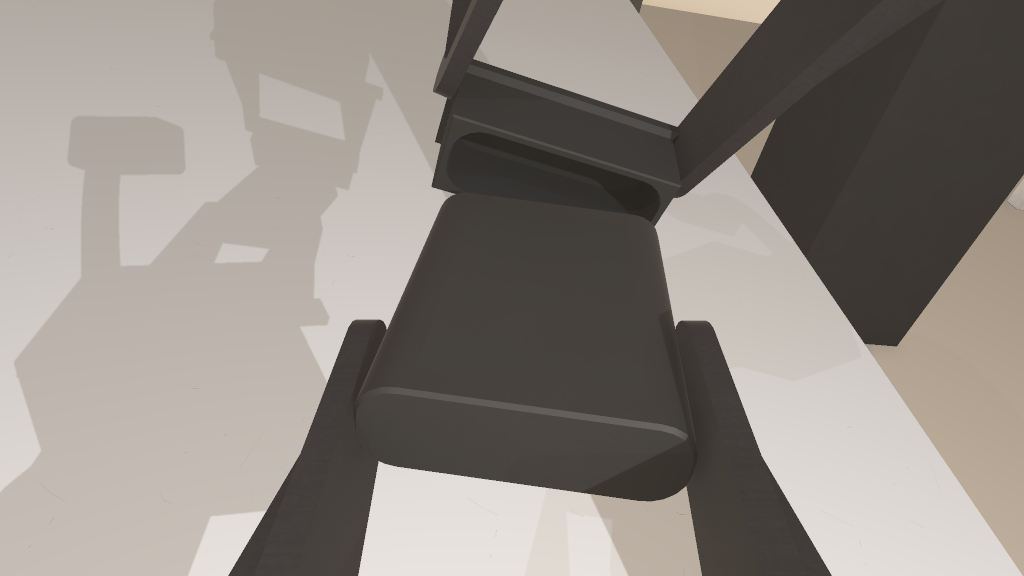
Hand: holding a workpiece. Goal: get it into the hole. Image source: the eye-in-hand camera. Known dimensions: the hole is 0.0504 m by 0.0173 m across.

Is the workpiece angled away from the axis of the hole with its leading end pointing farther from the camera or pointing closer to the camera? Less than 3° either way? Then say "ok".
Farther
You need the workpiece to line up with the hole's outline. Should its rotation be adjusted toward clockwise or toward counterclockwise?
It should be adjusted toward clockwise.
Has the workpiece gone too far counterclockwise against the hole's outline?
Yes
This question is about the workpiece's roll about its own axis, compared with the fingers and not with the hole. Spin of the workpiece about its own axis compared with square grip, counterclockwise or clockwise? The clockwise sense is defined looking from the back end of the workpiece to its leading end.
Clockwise
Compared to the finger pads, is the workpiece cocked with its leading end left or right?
Right
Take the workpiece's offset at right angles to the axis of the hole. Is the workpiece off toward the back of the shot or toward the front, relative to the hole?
Toward the back
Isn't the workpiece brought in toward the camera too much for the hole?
No
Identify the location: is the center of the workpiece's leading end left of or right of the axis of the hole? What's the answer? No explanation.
Left
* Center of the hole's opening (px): (554, 187)
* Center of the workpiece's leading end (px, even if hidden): (547, 234)
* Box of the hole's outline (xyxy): [446, 132, 660, 235]
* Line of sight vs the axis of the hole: 38.3°
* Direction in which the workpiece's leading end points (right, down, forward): [0.09, -0.54, 0.84]
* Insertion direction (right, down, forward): [0.04, -0.73, 0.68]
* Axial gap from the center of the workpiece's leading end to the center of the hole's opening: 1.04 cm
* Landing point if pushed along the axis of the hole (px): (548, 204)
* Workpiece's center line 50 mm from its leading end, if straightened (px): (542, 431)
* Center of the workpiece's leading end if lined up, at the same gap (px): (554, 217)
